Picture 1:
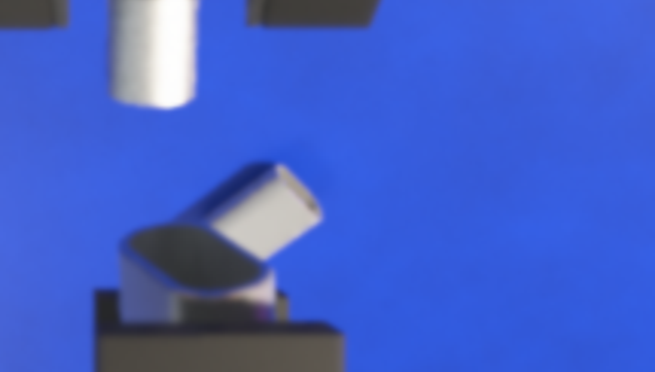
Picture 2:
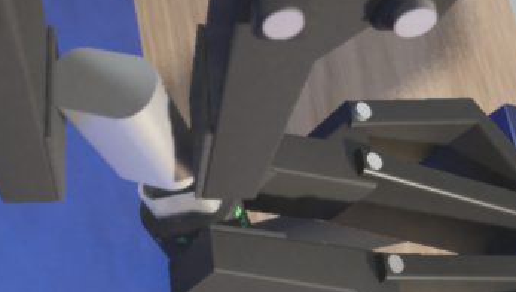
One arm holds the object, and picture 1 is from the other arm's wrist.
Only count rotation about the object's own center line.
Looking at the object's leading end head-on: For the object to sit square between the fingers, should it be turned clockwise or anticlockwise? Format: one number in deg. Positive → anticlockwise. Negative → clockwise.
-24
